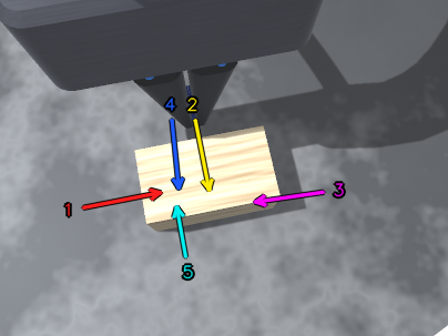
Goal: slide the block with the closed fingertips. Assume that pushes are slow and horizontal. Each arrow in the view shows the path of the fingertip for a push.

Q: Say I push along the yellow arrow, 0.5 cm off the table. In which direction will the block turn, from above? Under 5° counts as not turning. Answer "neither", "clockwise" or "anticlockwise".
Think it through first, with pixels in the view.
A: The push goes from [195, 120] to [209, 189].
In the view, it goes mostly down.
The center of mass is at [207, 180]. Projected to the push's height, it's at [208, 185].
The push's line passes through the center of mass.
Pushing down, through the center of mass, slides it with almost no turn.
Answer: neither
